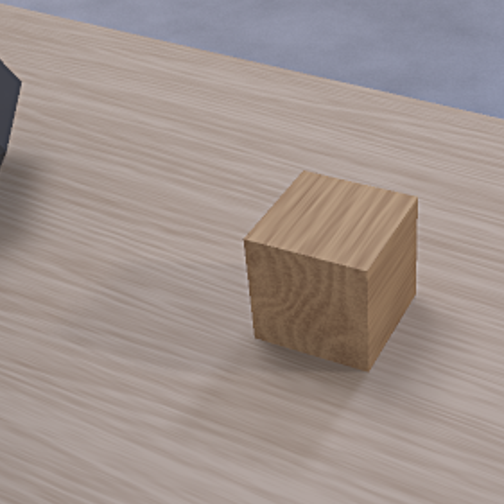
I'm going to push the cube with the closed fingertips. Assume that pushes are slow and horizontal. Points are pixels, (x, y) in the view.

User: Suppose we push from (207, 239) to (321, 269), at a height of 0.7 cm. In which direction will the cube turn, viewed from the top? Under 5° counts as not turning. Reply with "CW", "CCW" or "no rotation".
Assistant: CW
